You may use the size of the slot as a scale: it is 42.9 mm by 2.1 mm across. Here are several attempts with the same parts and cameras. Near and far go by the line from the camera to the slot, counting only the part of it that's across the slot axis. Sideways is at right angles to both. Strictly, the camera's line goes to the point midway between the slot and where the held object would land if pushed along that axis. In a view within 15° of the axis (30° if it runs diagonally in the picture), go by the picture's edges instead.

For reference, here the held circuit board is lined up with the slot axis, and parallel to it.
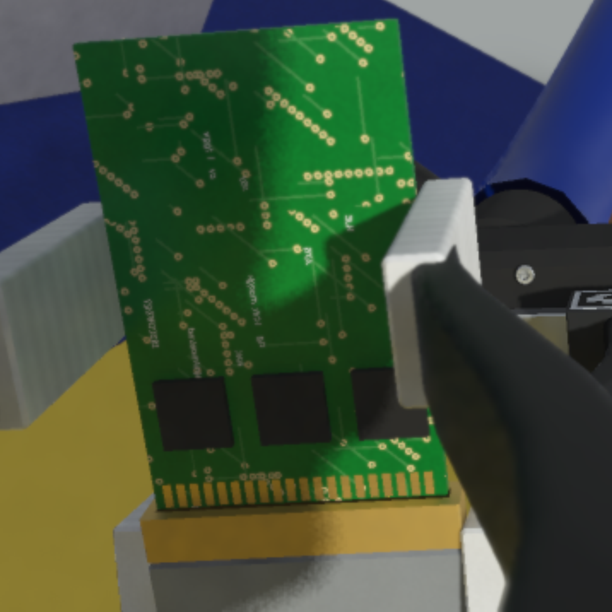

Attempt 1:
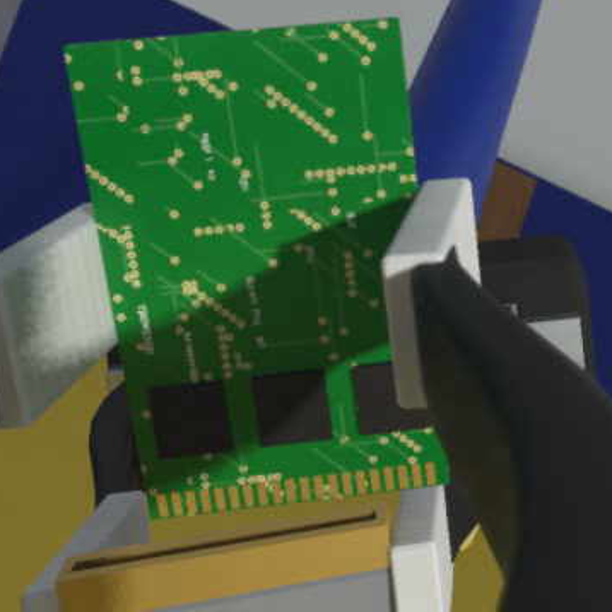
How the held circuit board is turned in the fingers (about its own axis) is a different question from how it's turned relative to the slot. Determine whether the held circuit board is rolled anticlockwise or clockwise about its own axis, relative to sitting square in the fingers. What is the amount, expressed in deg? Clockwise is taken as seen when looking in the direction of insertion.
Anticlockwise, 6.4°
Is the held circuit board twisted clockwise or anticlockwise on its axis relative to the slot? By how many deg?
Clockwise, 4.5°
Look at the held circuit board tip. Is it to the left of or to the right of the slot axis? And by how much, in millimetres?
Right, 11 mm
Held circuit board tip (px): (302, 499)

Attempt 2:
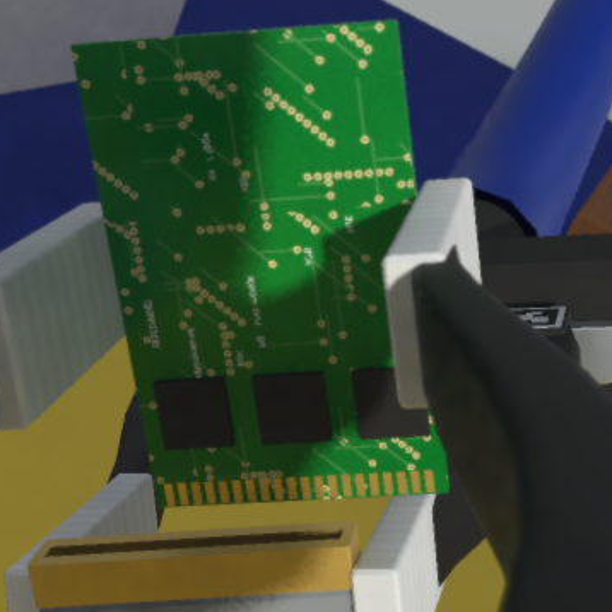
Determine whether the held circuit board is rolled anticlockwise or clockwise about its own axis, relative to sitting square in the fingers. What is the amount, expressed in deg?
0.0°
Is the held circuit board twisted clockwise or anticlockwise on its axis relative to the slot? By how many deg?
Clockwise, 1.1°
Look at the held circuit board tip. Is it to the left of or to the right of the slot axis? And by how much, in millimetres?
Right, 16 mm
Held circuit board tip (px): (304, 497)

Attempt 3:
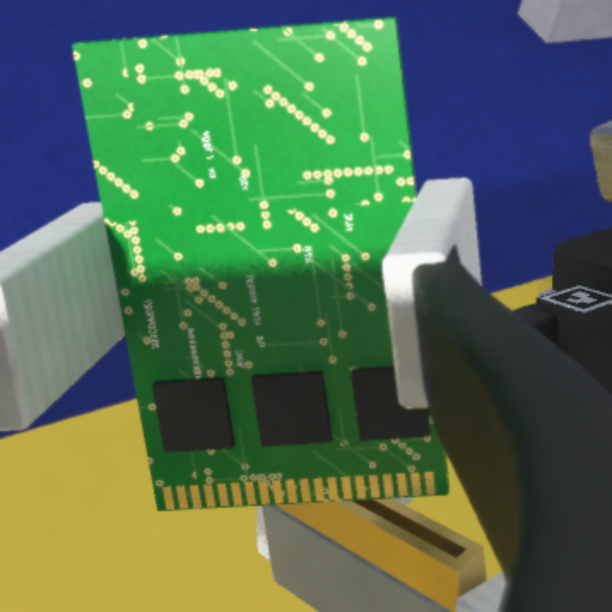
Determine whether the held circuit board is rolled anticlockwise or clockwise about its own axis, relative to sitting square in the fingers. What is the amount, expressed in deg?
0.0°
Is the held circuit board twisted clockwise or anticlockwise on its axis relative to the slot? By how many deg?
Anticlockwise, 37.2°
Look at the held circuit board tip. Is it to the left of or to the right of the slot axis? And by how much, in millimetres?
Left, 8 mm
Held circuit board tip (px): (303, 500)

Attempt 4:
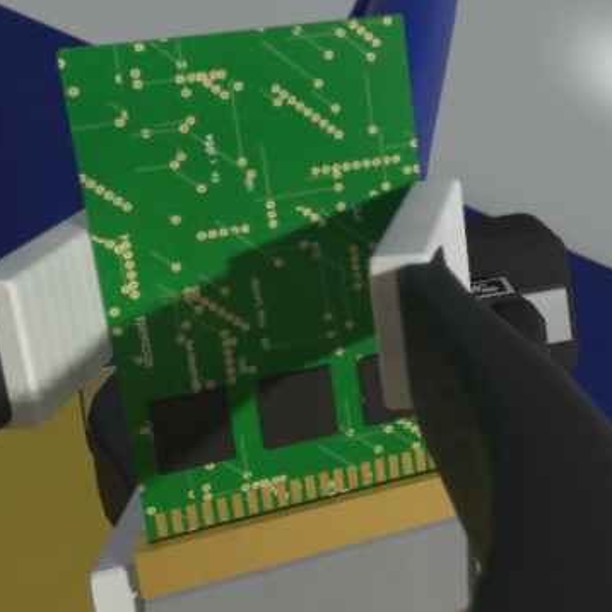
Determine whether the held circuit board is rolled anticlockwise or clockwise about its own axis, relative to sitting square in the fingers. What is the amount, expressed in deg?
Anticlockwise, 19.1°
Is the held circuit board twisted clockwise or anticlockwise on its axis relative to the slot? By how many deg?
0.0°
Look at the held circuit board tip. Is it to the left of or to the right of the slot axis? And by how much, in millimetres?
0 mm
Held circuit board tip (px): (306, 498)

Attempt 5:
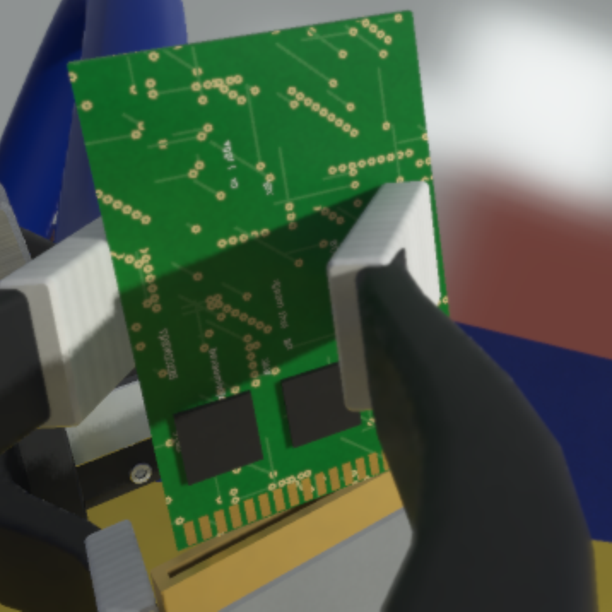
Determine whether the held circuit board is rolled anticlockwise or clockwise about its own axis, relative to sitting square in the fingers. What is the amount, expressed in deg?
Anticlockwise, 28.5°
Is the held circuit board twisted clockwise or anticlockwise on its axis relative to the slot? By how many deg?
Clockwise, 11.7°
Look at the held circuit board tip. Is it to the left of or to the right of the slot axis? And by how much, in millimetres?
Right, 2 mm
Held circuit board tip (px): (330, 490)

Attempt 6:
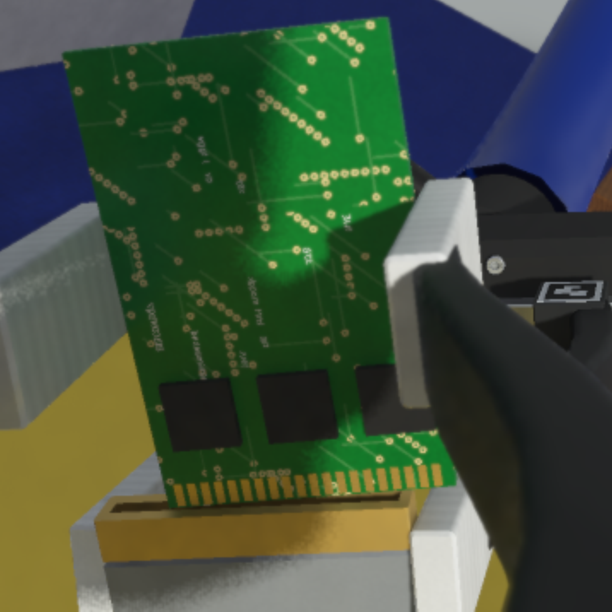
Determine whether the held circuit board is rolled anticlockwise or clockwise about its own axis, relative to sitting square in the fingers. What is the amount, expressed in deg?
0.0°
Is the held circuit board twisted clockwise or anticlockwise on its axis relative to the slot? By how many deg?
0.0°
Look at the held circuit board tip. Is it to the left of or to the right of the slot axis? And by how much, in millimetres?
Right, 8 mm
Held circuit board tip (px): (313, 494)

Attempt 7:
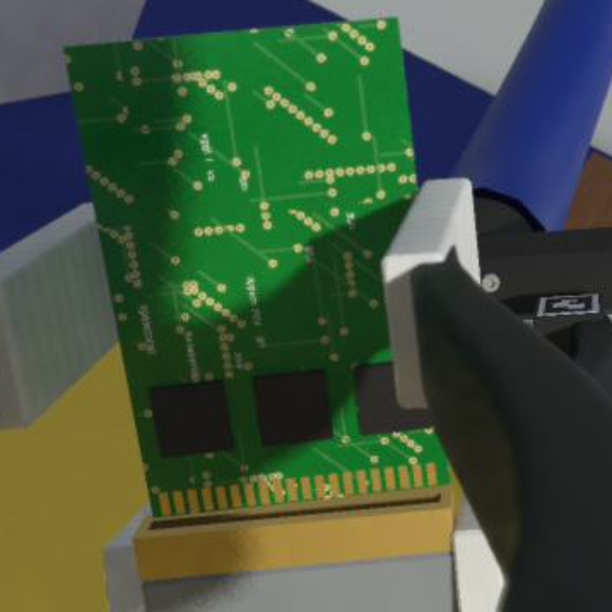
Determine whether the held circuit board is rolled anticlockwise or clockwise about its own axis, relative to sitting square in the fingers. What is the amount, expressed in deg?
Anticlockwise, 5.5°
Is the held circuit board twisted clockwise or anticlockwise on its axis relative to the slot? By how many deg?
Anticlockwise, 1.4°
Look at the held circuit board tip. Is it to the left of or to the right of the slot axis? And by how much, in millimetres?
Right, 1 mm
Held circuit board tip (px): (303, 498)
